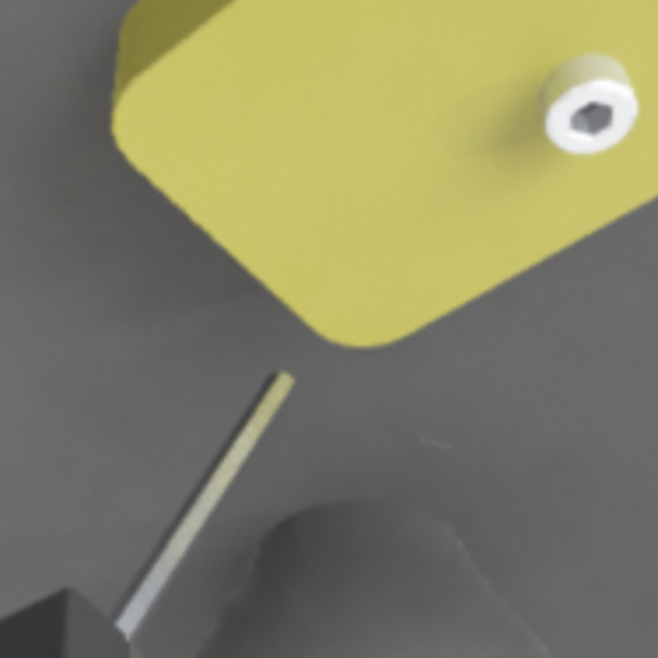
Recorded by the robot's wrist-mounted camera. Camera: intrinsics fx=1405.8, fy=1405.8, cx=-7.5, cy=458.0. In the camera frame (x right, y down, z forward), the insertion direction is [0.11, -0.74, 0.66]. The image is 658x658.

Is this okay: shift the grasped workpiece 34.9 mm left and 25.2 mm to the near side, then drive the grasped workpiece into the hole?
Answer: No. That move goes the wrong way. Swing the grasped workpiece's tail end 23.0 degrees right and 9.1 degrees to the far side, pivoting on its tip. Turn it 7.8 degrees counterclockwise, as seen from its tail end. Shift the grasped workpiece 34.9 mm right and 25.2 mm to the near side. Then push it straight in.
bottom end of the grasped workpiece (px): [283, 381]
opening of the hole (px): [591, 120]
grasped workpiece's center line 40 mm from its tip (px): [126, 621]
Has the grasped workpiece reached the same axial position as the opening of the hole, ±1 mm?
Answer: no
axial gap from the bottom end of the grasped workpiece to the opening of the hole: 4.2 mm
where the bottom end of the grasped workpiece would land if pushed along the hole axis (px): [282, 356]
